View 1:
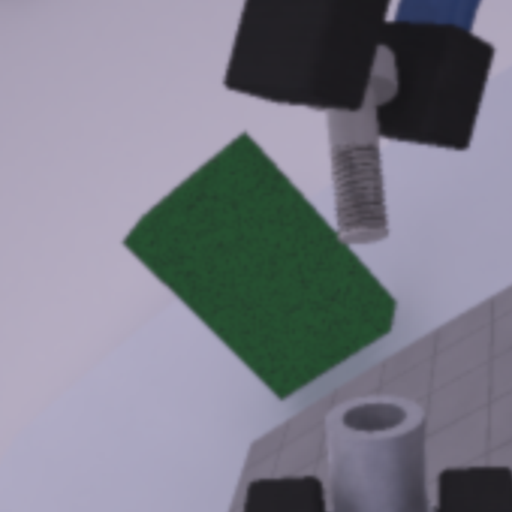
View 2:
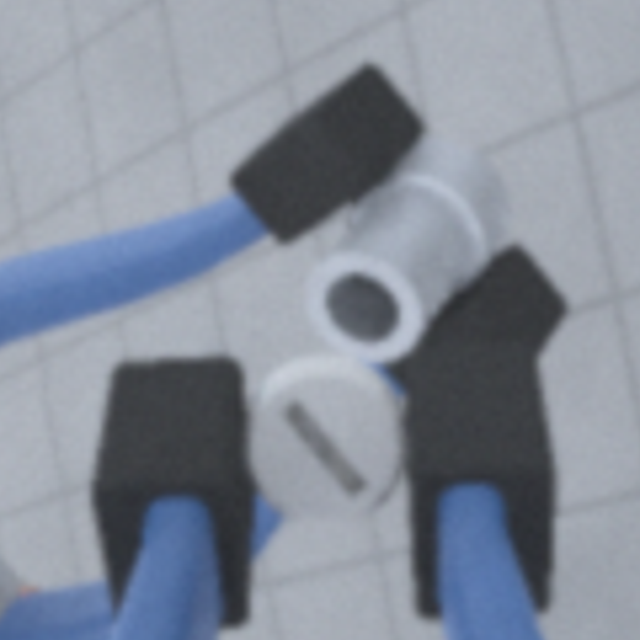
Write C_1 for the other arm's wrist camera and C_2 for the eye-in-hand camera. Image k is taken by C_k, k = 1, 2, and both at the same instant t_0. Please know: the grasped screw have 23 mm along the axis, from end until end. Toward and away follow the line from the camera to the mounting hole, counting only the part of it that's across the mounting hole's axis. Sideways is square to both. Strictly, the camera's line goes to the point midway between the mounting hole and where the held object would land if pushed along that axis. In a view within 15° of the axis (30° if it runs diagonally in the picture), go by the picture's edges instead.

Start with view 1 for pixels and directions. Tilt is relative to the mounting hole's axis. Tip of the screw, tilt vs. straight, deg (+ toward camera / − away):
31°
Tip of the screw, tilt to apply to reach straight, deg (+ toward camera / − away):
-31°
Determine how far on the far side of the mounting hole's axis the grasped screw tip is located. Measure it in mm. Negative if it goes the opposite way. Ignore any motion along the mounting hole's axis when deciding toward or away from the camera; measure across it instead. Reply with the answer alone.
7
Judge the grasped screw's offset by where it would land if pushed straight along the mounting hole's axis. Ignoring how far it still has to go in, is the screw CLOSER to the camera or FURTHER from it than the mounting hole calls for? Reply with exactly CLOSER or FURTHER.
FURTHER
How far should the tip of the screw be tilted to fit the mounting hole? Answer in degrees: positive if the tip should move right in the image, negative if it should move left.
-2°
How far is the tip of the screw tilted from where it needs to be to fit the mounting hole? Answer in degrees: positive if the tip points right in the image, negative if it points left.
+2°
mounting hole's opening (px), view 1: (374, 416)
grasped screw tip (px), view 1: (364, 237)
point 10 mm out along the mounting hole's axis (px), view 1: (368, 337)
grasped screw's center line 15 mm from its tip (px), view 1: (351, 119)
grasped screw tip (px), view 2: (331, 385)
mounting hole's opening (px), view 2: (362, 308)
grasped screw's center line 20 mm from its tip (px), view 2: (325, 438)
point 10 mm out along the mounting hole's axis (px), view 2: (321, 362)
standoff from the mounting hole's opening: 20 mm
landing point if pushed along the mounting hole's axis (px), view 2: (414, 274)
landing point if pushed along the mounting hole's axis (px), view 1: (374, 392)
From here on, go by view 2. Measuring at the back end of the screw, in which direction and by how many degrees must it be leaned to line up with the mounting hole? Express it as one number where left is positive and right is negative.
+5°
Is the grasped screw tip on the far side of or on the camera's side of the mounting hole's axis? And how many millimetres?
camera's side, 7 mm
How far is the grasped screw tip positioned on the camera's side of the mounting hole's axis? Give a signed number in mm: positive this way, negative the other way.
7
